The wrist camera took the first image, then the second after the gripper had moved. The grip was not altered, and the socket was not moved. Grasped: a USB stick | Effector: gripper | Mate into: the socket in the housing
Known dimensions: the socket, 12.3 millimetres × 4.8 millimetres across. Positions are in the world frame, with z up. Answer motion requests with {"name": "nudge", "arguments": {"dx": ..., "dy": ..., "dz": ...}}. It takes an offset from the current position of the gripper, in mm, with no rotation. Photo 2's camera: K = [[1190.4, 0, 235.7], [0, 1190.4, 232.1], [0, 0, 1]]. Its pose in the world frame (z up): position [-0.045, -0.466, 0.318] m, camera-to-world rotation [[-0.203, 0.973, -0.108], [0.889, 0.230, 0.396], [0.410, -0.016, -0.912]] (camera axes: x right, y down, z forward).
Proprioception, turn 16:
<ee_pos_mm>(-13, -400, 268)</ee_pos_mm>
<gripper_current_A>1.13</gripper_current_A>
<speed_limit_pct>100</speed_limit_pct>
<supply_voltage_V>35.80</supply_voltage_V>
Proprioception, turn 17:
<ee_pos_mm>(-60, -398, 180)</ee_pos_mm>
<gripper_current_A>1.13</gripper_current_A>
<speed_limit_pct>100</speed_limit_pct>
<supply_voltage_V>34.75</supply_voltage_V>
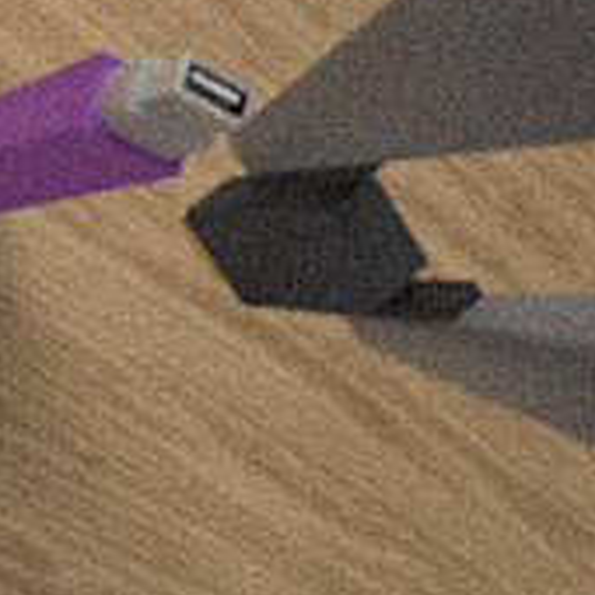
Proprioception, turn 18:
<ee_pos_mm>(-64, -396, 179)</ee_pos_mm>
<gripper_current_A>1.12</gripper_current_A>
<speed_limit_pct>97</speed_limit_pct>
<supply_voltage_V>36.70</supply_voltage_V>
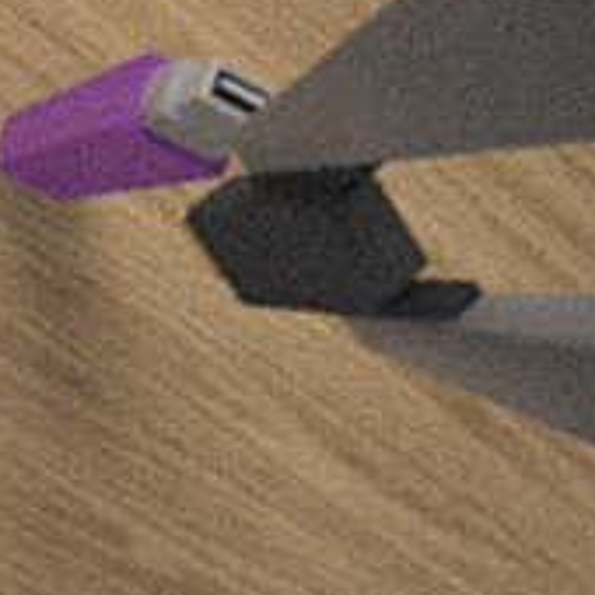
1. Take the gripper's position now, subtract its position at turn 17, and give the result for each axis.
(-4, 2, -1)
